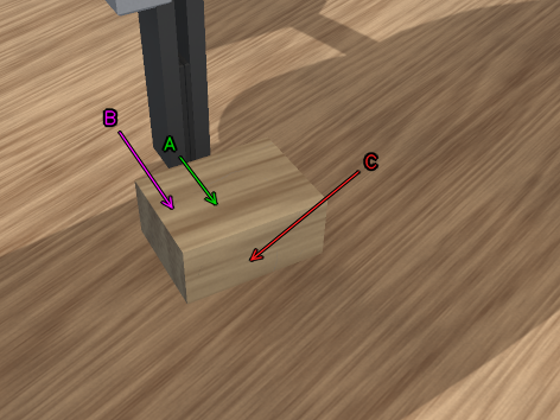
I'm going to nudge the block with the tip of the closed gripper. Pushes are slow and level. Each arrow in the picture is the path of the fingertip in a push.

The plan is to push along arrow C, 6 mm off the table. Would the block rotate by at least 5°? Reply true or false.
true
